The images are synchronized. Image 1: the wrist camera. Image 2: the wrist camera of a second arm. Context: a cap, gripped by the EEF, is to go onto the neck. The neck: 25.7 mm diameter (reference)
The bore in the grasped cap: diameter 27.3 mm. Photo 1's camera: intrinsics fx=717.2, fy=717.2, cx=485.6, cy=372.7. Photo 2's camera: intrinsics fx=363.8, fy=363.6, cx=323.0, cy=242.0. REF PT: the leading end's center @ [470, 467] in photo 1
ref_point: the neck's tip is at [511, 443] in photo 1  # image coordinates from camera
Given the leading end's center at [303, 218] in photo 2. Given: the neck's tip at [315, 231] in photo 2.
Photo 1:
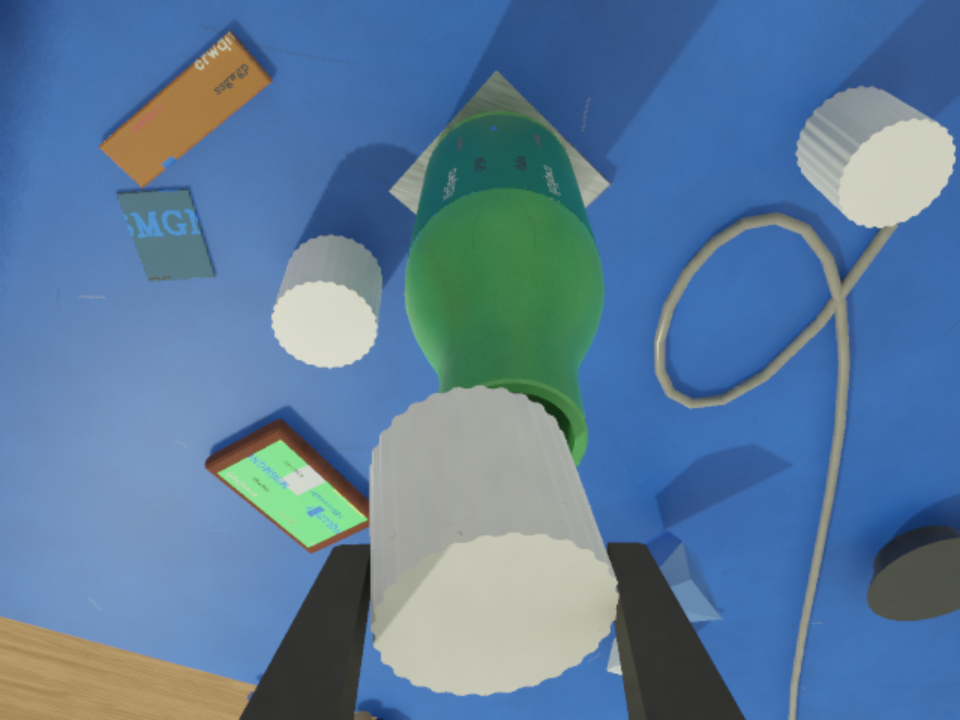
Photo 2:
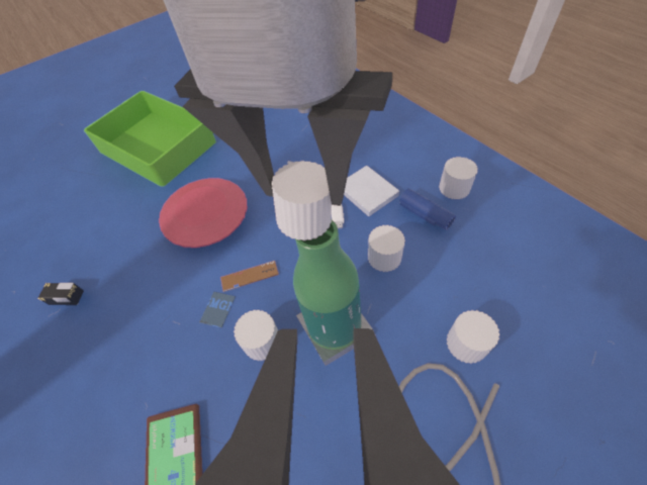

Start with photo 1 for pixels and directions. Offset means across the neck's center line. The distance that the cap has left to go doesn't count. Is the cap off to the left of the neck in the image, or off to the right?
It's off to the left.
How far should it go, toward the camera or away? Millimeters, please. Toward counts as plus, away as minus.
-2 mm
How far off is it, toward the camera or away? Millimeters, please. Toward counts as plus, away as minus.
+2 mm
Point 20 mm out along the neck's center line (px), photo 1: [515, 532]
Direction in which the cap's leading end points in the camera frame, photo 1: [-0.14, -0.55, 0.82]
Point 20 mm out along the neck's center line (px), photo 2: [311, 207]
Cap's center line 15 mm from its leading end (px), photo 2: [303, 200]
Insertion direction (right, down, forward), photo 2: [0.11, 0.62, 0.78]
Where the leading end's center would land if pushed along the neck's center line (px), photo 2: [305, 227]
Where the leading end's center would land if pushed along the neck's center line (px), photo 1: [470, 435]
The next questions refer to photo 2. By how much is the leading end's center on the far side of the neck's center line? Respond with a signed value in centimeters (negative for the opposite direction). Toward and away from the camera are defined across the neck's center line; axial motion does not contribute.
+0.5
